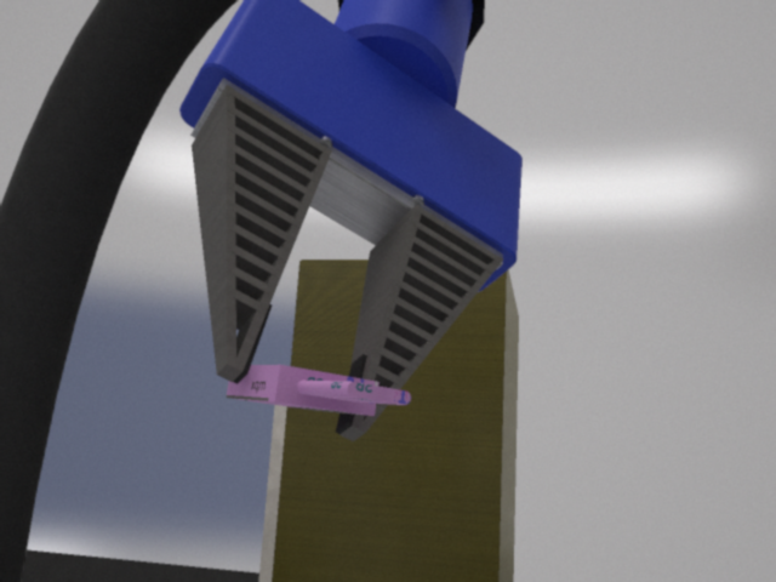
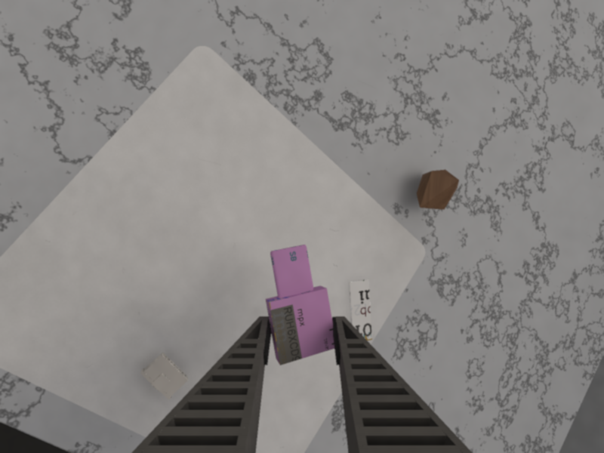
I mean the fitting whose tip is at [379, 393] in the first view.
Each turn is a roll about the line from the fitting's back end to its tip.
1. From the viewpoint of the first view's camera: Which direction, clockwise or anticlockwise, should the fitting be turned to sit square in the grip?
Clockwise

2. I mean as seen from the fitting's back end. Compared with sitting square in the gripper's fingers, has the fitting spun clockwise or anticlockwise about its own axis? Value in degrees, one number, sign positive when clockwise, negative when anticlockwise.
18
